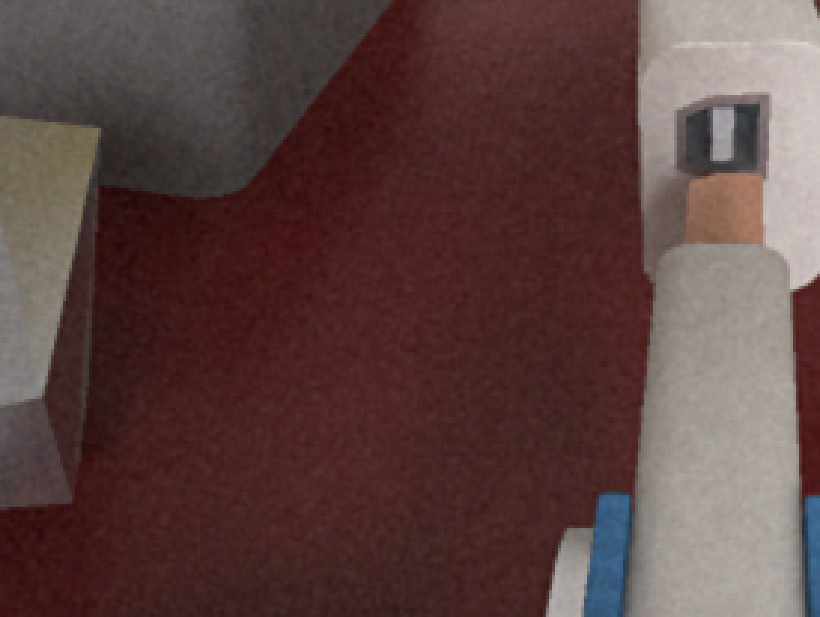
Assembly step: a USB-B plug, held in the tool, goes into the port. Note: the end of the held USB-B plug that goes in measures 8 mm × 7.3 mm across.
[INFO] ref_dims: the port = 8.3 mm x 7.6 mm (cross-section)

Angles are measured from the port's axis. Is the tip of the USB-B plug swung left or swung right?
It's swung right.
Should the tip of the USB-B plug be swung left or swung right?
It should be swung left.
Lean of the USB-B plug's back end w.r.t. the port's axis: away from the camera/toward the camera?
away
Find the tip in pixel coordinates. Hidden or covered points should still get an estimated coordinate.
(725, 201)
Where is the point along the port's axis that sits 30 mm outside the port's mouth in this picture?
(747, 344)
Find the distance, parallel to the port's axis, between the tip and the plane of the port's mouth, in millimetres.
6.3 mm
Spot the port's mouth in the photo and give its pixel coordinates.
(722, 138)
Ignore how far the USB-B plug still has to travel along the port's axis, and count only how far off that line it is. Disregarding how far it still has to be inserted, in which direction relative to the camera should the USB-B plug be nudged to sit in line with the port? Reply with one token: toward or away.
toward
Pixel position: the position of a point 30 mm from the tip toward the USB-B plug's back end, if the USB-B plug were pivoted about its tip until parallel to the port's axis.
(752, 443)
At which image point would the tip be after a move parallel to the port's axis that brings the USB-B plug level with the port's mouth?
(721, 166)
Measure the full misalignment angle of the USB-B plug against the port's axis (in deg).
9°
